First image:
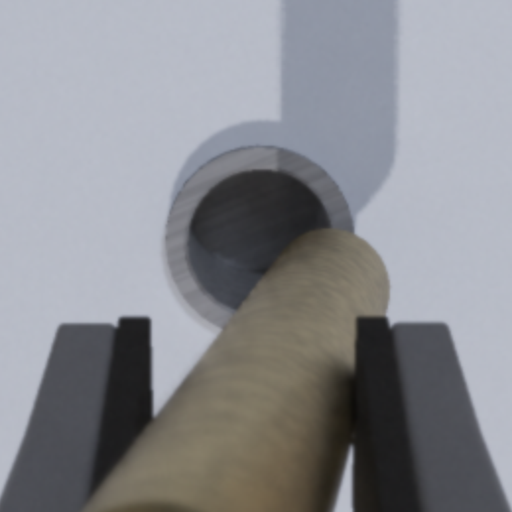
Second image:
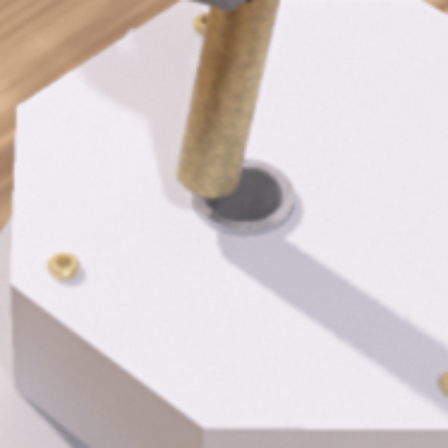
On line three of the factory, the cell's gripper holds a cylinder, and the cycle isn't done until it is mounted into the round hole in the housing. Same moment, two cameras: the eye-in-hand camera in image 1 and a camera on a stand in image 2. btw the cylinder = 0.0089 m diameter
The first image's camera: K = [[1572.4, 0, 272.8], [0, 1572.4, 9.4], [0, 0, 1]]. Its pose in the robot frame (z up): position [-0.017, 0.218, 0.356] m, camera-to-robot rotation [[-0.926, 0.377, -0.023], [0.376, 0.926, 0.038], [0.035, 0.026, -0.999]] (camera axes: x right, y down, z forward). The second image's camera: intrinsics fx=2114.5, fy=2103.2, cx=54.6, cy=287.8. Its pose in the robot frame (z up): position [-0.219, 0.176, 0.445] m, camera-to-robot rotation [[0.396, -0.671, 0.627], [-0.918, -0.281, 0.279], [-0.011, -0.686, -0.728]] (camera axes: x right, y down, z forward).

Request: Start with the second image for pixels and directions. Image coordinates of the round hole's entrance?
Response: [243, 192]

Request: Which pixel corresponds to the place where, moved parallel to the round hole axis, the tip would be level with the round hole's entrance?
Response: [204, 201]

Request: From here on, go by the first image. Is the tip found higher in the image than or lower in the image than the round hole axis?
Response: Lower

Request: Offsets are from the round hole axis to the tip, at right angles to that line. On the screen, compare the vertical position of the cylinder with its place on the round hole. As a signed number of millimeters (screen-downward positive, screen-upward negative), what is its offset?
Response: +2.7 mm

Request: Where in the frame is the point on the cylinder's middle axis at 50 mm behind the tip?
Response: [233, 485]

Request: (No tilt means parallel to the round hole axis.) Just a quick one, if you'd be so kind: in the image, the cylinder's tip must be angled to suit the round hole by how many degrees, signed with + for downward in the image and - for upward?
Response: -2°

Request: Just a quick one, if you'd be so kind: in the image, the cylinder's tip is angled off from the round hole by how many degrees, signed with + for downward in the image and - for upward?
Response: +2°

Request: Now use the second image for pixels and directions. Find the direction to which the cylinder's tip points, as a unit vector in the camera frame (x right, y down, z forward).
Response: [-0.12, 0.74, 0.66]

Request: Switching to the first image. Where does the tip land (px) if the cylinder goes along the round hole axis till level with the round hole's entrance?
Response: [328, 276]

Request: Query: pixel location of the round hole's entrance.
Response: [260, 242]

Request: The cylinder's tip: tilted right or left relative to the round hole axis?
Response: Right

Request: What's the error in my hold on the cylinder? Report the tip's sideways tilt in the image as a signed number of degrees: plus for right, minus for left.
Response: 9°

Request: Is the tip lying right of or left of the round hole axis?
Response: Right

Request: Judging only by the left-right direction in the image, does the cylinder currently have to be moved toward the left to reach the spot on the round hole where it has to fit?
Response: Yes

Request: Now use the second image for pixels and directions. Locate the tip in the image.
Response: [205, 183]

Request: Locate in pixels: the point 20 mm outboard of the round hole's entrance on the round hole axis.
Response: [251, 86]

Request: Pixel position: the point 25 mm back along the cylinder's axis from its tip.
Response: [237, 37]

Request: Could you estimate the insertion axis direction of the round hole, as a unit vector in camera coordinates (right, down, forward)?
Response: [0.01, 0.69, 0.73]

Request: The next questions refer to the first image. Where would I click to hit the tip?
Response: [331, 285]

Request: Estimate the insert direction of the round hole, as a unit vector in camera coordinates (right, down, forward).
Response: [-0.04, -0.03, 1.00]

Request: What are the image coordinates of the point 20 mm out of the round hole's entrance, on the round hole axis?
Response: [269, 297]

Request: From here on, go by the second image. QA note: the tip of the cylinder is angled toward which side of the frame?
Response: Left

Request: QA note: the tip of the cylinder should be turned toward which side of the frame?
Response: Right
